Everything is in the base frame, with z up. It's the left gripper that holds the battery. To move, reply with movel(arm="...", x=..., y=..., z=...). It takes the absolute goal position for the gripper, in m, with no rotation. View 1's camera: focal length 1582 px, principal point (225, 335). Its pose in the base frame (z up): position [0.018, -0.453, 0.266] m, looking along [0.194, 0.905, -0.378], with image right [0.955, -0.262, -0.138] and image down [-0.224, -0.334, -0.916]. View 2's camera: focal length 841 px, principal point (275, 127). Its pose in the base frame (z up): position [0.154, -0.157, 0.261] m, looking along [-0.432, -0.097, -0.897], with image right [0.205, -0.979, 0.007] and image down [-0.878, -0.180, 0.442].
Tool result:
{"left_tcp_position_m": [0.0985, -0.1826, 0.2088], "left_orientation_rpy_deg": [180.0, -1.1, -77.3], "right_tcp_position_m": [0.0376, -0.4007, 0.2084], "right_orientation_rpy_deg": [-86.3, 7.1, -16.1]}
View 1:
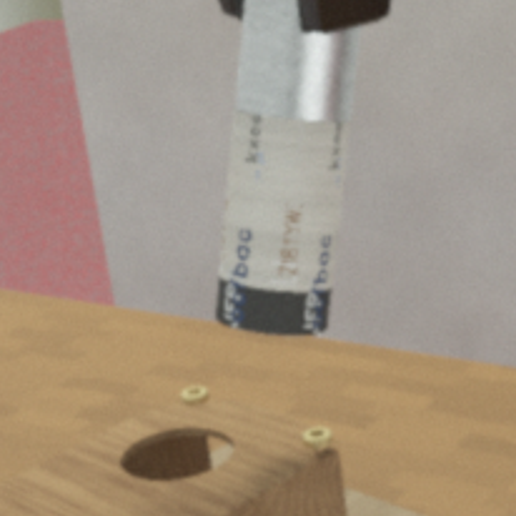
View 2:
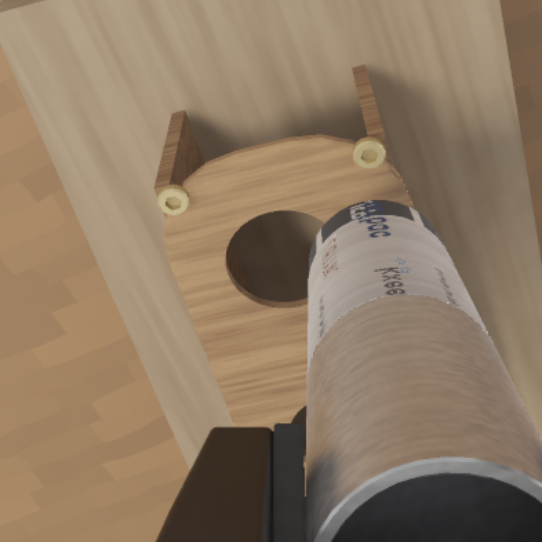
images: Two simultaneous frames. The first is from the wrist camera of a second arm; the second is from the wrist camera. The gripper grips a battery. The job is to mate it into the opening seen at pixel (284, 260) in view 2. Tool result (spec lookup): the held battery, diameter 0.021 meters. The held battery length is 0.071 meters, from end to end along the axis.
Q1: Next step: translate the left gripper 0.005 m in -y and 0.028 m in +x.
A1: movel(arm="left", x=0.1265, y=-0.1876, z=0.2088)
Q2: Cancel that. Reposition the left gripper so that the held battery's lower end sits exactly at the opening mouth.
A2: movel(arm="left", x=0.0787, y=-0.1728, z=0.1828)
